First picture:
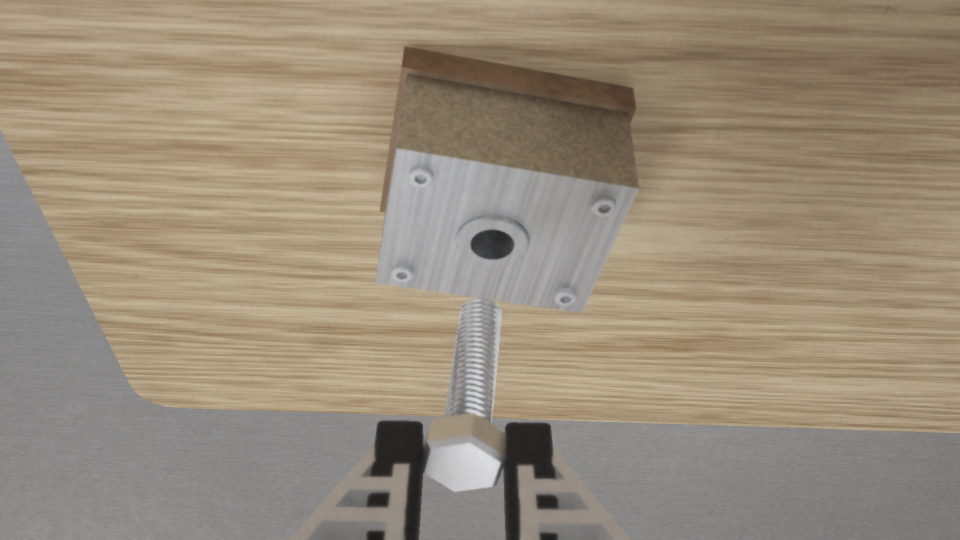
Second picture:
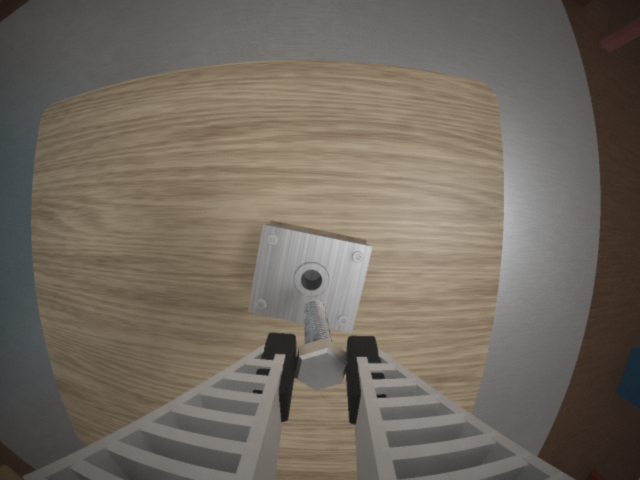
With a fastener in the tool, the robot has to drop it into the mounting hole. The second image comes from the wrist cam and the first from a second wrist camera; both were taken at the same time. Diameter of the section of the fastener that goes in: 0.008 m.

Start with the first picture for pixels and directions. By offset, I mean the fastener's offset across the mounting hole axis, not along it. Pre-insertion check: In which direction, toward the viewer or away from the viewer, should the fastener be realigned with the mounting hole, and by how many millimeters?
Away from the viewer, 5.7 mm
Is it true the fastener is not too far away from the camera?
Yes
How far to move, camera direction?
5.7 mm away from the camera.
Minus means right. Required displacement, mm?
-1.9 mm
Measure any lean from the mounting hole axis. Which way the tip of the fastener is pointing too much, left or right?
It points too much to the right.
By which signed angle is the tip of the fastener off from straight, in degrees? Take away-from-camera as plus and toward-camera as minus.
+9°
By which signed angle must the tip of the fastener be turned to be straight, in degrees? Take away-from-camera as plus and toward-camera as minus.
-9°
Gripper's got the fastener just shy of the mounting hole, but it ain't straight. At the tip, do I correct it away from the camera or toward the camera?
Toward
